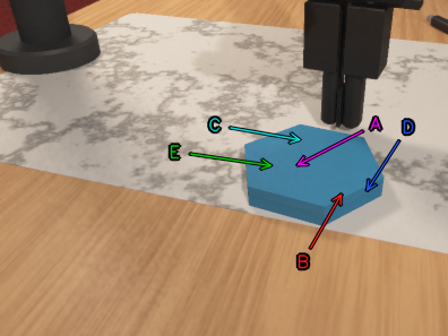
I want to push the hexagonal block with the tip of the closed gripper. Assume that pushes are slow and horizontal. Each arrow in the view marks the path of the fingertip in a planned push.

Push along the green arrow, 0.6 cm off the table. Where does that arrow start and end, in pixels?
From [190, 153] to [270, 165]

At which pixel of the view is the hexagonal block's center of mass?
[310, 169]

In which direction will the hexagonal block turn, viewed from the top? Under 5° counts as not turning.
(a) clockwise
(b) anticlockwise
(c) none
c
